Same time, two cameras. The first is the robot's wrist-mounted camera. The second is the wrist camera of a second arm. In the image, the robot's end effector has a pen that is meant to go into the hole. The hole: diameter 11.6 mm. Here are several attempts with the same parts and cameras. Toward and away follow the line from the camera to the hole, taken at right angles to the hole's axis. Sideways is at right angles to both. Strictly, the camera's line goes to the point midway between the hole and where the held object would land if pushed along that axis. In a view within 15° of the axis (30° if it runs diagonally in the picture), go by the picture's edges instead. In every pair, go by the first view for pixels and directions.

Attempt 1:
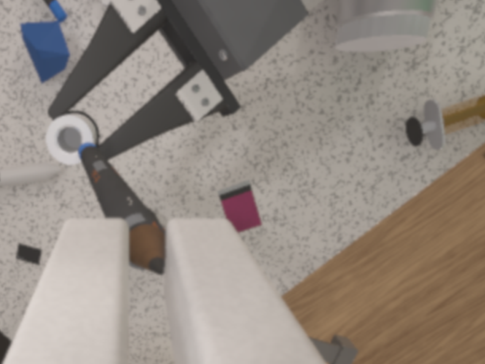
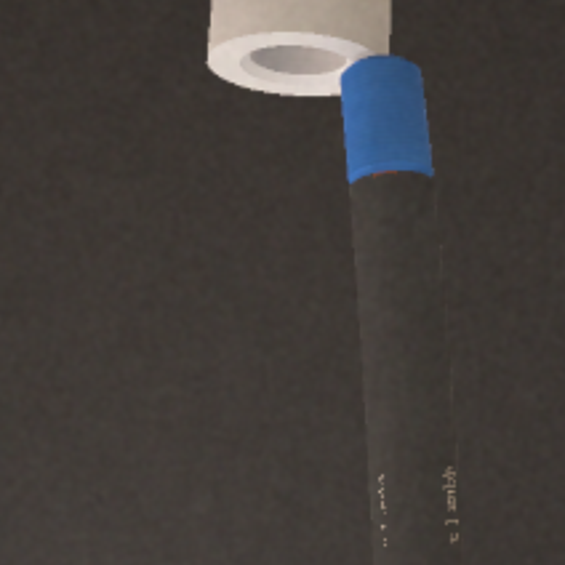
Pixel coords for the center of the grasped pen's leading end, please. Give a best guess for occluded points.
(88, 152)
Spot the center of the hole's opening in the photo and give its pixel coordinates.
(69, 140)
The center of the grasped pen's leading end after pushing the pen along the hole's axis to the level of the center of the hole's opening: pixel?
(88, 152)

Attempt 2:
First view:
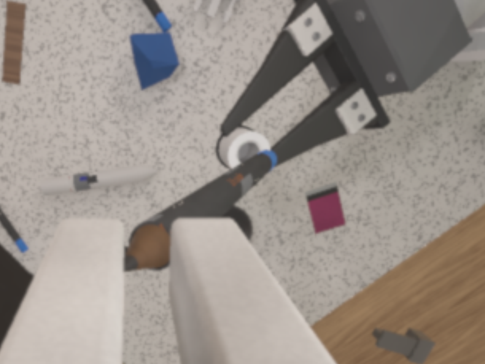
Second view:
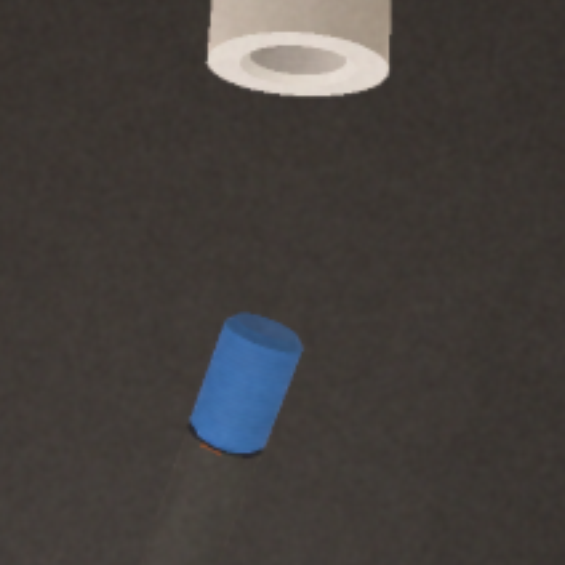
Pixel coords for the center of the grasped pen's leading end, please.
(265, 160)
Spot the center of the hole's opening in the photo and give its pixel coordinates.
(249, 154)
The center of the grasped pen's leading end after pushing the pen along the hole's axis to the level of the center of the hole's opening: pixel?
(247, 151)

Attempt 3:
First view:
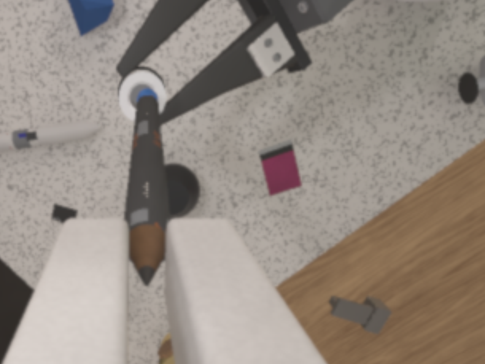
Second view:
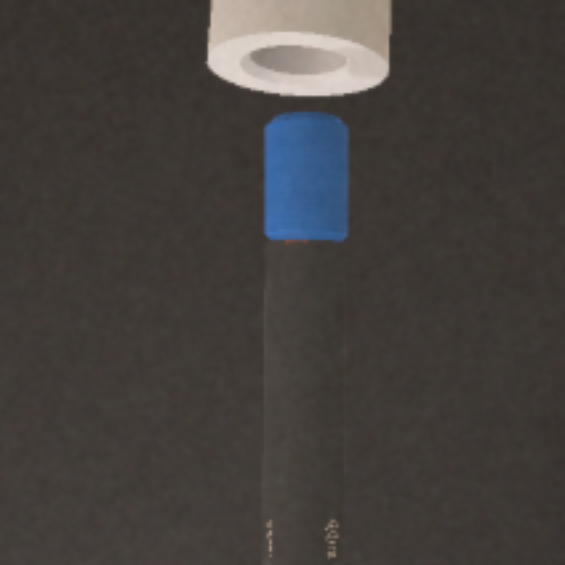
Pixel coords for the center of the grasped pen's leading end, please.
(147, 99)
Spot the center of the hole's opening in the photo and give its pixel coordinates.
(142, 98)
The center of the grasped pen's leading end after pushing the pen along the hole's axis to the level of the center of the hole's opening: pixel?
(147, 98)
